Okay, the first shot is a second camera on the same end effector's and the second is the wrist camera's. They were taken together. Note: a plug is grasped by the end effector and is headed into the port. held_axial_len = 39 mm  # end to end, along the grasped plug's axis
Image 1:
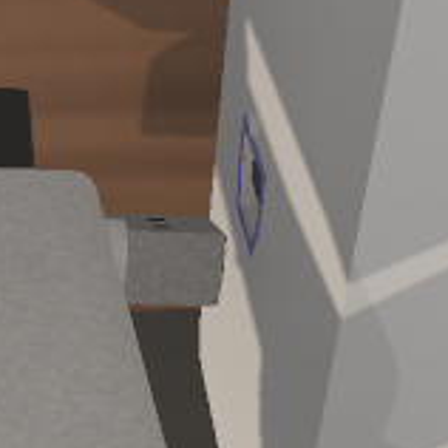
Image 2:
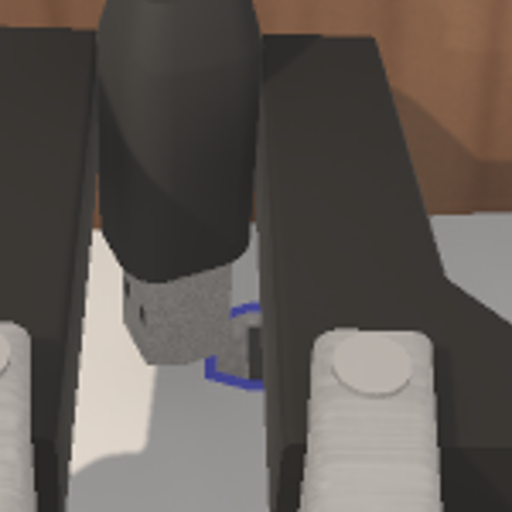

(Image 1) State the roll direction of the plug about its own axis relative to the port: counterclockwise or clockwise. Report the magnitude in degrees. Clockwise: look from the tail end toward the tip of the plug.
Counterclockwise, 24°
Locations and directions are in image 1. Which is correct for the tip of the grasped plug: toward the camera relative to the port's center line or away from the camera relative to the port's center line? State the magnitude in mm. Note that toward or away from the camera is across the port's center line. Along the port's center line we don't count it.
Away, 4.0 mm
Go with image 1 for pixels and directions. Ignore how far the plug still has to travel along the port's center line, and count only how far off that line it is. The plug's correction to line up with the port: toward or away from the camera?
Toward
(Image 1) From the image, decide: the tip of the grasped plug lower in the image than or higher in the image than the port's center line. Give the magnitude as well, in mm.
Lower, 6.8 mm
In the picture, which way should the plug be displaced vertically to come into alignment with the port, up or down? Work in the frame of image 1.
Up
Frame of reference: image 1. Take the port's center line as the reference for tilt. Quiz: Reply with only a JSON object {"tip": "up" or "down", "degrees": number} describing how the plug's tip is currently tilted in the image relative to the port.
{"tip": "down", "degrees": 4}
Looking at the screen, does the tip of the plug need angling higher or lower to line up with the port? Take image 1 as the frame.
Higher
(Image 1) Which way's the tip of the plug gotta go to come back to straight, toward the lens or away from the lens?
Toward
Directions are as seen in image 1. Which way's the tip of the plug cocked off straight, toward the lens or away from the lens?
Away
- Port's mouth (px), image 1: (249, 189)
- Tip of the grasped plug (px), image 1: (214, 262)
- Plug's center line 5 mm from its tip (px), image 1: (163, 260)
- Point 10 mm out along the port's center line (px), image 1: (141, 193)
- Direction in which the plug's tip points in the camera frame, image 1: [1.00, 0.03, 0.03]
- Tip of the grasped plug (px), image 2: (172, 334)
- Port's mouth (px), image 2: (259, 345)
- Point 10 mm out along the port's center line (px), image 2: (255, 266)
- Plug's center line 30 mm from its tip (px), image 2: (179, 66)
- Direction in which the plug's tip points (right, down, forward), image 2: [-0.03, 0.78, 0.62]
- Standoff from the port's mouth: 2.7 mm
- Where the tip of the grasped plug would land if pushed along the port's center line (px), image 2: (174, 355)
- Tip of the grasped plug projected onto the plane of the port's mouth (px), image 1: (243, 261)
